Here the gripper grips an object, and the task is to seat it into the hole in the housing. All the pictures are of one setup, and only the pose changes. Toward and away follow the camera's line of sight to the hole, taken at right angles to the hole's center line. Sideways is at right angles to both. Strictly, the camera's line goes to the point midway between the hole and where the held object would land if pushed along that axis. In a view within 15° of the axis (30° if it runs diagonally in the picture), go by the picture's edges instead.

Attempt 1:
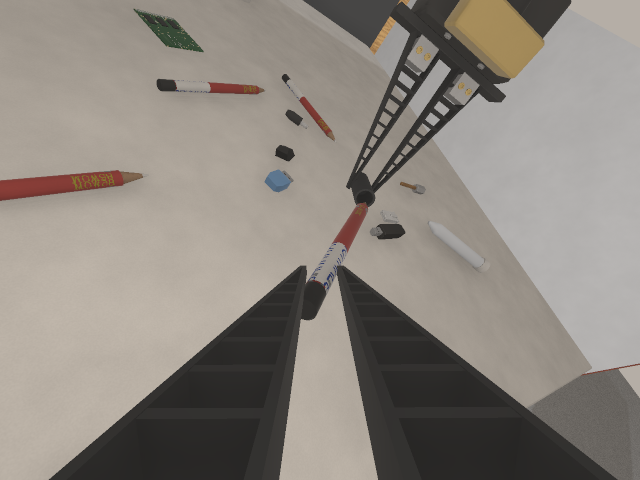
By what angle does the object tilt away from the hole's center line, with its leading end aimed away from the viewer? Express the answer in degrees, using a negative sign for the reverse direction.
15
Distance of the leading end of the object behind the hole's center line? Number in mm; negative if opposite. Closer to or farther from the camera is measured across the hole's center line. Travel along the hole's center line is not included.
-2
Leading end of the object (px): (365, 202)

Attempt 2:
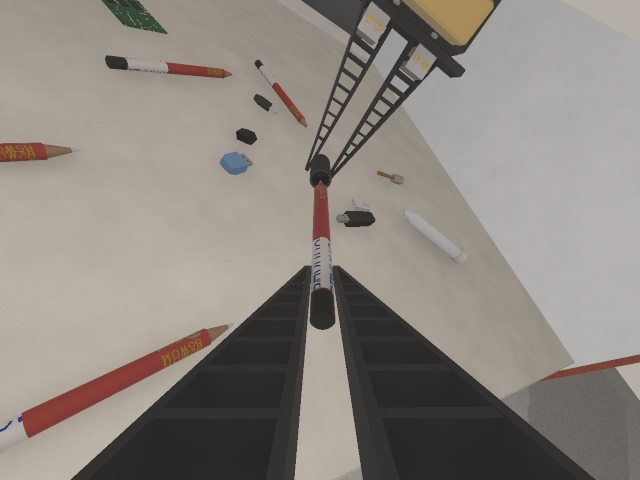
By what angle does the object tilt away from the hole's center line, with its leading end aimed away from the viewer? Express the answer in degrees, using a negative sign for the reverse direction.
0
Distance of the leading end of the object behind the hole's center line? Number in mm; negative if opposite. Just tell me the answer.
0
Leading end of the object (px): (320, 181)

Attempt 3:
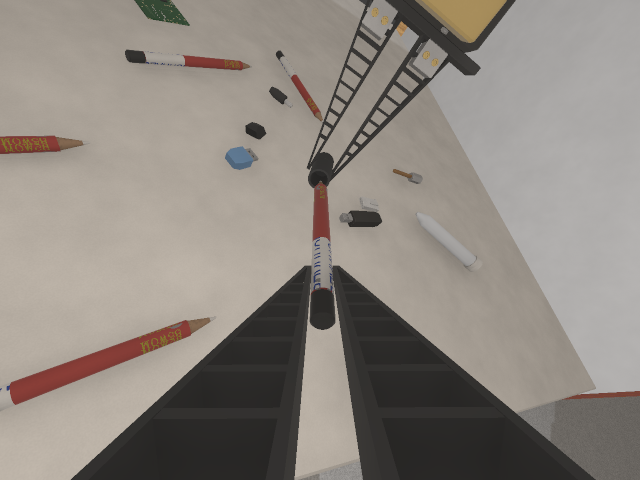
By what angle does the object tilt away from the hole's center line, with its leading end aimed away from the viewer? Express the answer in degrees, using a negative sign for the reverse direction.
4
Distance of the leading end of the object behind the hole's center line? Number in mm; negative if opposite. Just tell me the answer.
1
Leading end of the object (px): (320, 181)

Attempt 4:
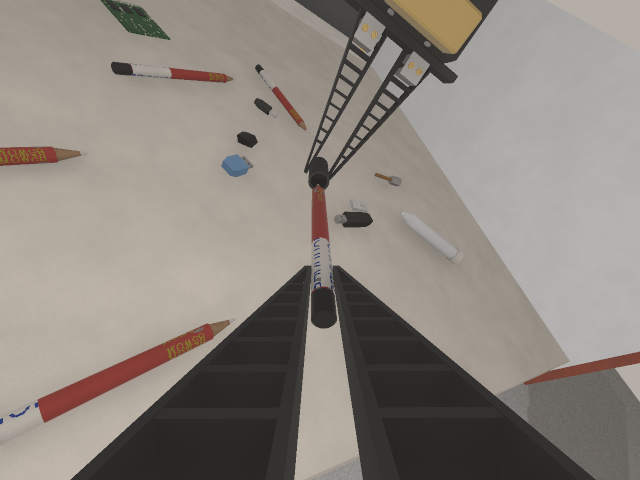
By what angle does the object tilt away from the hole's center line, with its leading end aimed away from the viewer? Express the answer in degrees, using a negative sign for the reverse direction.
1
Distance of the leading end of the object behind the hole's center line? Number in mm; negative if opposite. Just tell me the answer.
-1
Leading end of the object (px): (317, 184)

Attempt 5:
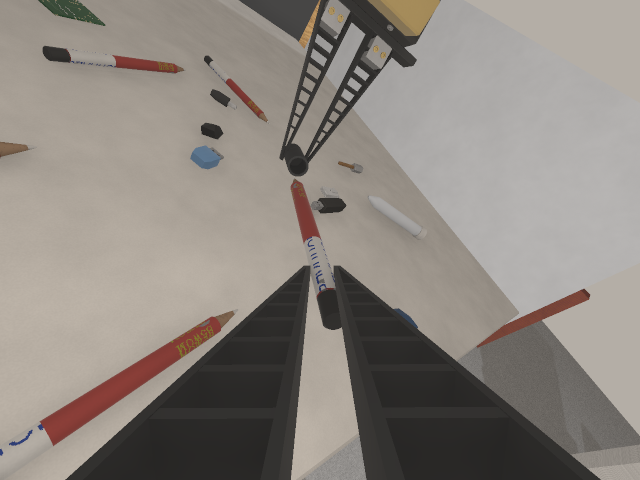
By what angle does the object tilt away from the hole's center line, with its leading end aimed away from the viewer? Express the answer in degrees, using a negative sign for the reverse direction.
-1
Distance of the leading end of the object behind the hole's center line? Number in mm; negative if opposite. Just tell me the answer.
2
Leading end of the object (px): (294, 178)

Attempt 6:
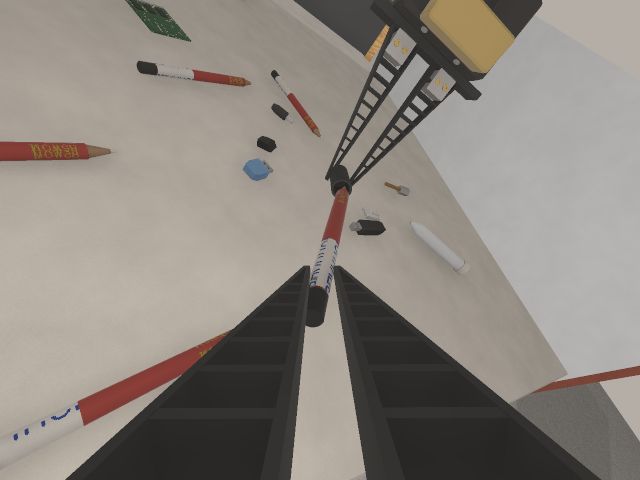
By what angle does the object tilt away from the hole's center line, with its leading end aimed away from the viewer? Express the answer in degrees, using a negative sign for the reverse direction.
3
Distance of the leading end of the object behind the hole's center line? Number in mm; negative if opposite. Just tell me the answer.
-6
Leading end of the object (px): (344, 186)

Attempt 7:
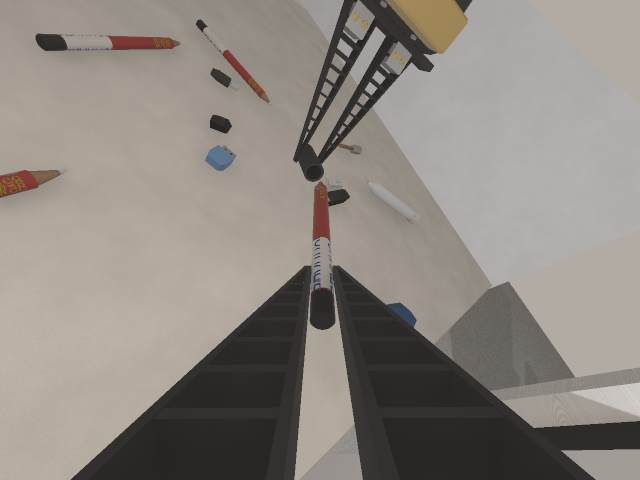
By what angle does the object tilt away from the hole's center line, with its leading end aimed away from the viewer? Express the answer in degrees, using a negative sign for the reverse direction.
15
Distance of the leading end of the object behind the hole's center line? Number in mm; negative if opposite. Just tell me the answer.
-4
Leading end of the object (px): (320, 181)

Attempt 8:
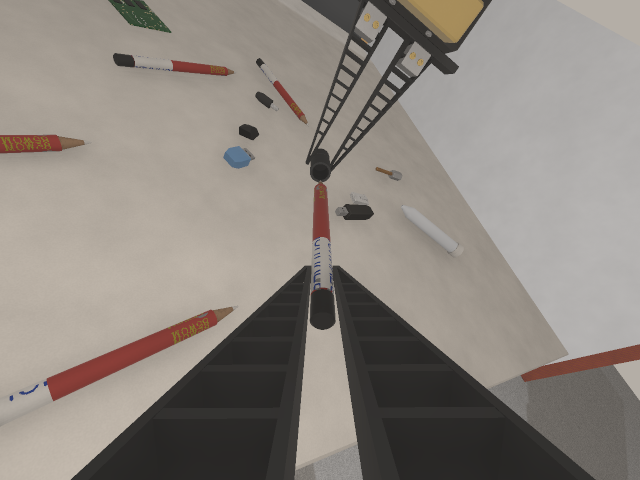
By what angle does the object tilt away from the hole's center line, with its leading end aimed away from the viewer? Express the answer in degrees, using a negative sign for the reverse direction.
0
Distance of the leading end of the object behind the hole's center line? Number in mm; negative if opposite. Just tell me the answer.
2
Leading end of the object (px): (320, 181)
